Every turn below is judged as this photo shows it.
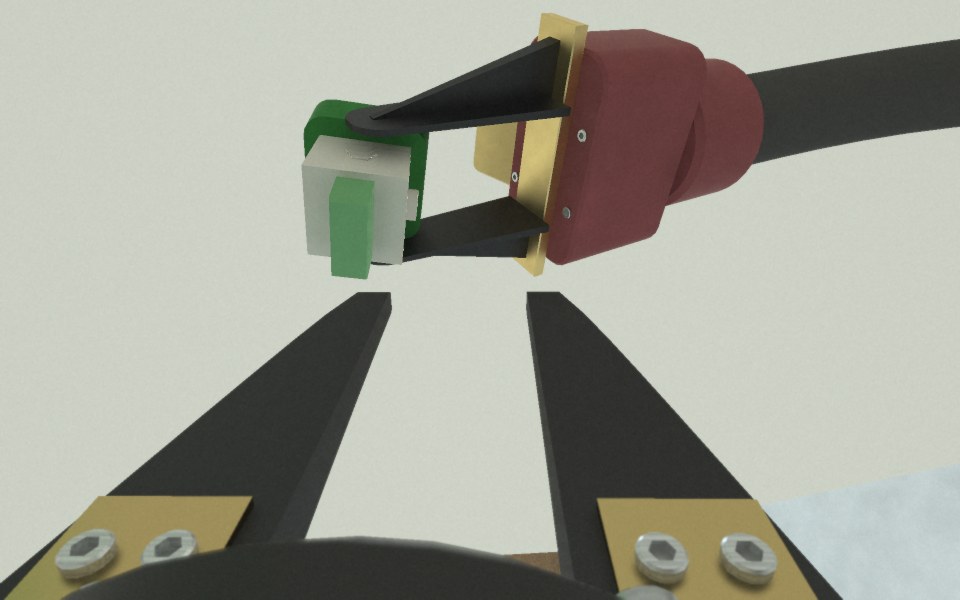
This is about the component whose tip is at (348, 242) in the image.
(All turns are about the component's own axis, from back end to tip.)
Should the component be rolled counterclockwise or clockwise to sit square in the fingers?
Counterclockwise
